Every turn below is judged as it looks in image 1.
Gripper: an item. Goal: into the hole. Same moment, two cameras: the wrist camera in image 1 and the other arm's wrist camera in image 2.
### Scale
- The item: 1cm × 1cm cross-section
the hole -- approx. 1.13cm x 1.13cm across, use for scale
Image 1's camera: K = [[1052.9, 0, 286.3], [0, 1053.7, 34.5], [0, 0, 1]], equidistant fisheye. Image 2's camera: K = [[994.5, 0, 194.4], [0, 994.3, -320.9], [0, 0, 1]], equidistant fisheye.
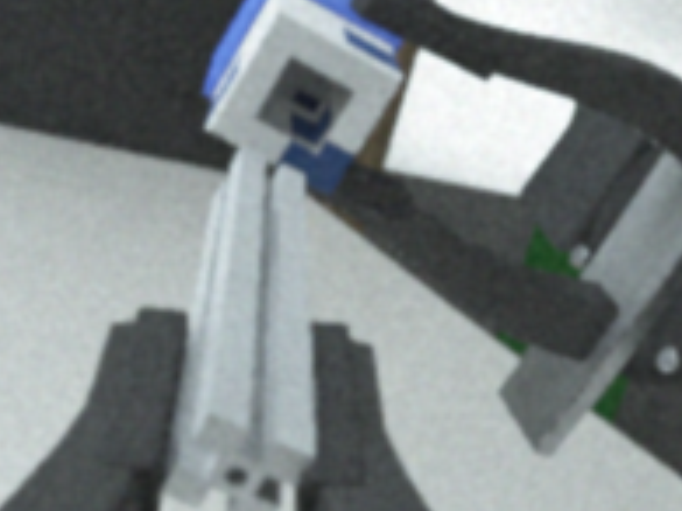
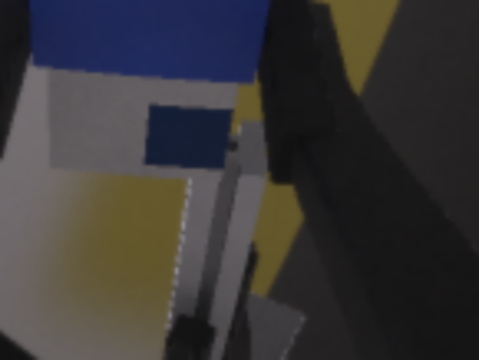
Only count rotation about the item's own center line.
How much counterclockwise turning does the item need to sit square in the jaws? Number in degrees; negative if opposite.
22
